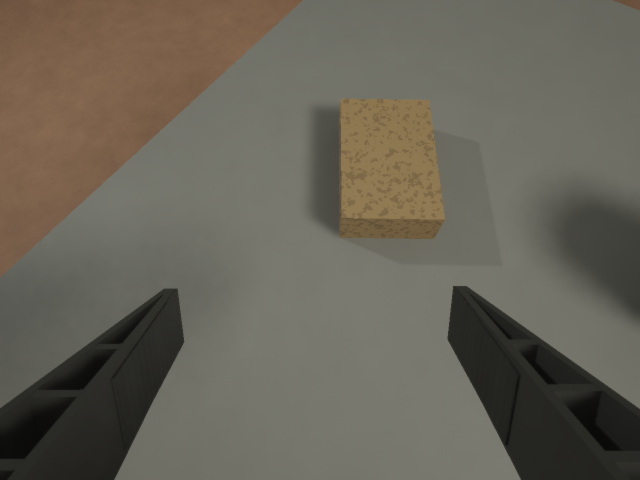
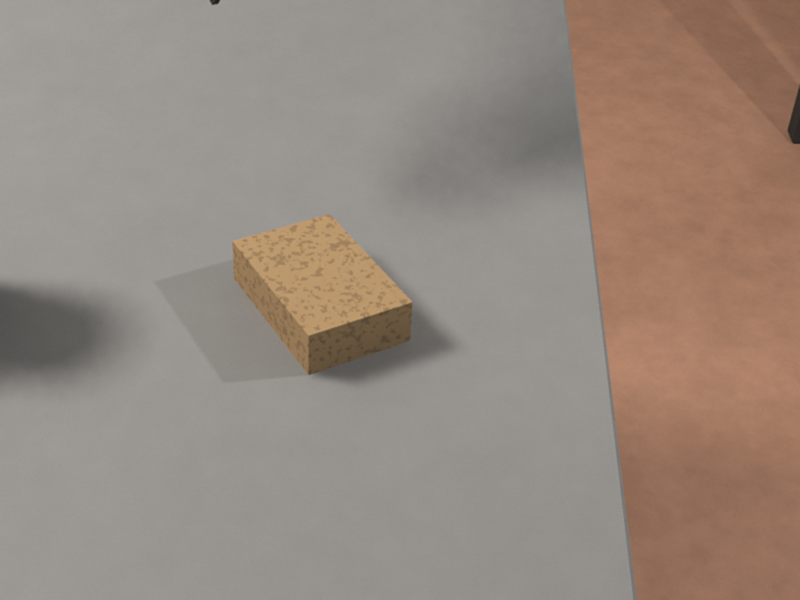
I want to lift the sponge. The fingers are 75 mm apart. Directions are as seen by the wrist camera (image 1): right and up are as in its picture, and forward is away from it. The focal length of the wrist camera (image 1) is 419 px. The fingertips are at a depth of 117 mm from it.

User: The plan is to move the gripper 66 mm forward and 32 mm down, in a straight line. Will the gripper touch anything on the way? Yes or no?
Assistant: No
